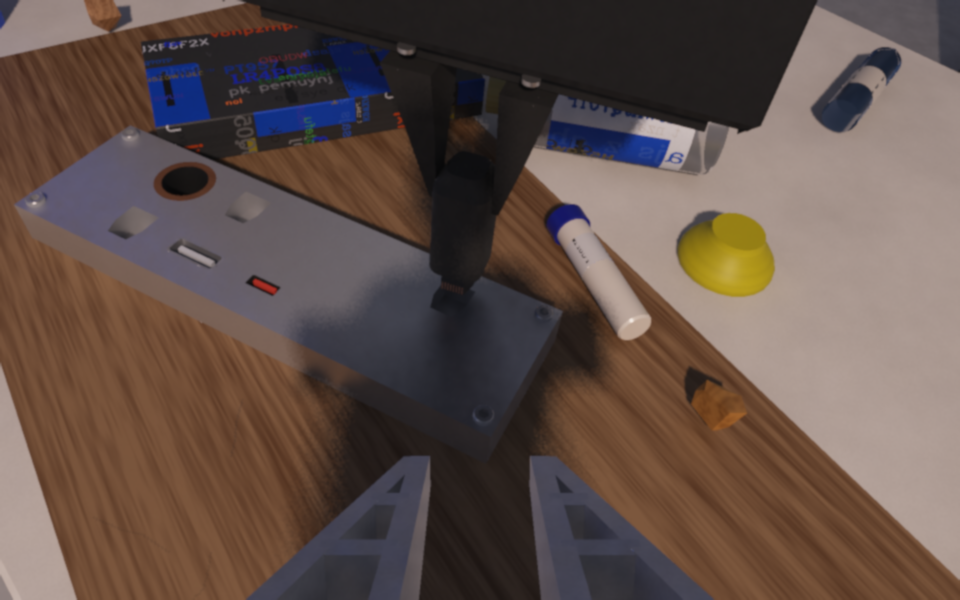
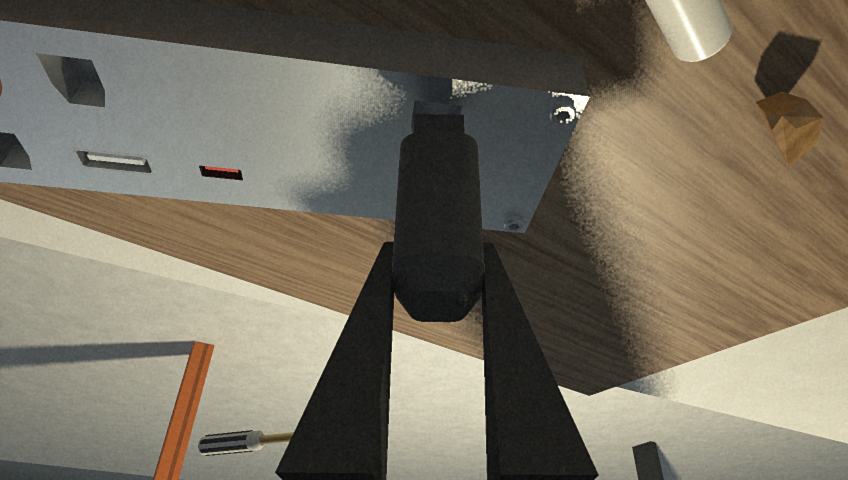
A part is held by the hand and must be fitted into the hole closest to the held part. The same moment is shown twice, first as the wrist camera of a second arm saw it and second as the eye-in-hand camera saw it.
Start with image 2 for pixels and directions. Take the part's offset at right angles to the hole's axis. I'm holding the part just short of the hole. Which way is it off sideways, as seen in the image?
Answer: Right.
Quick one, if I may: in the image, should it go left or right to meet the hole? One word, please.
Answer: left
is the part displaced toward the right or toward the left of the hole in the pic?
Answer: toward the right
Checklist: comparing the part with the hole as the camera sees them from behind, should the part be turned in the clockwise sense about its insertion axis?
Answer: Yes
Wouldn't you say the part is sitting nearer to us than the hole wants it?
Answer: Yes
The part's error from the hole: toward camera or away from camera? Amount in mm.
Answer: Toward camera, 4 mm.
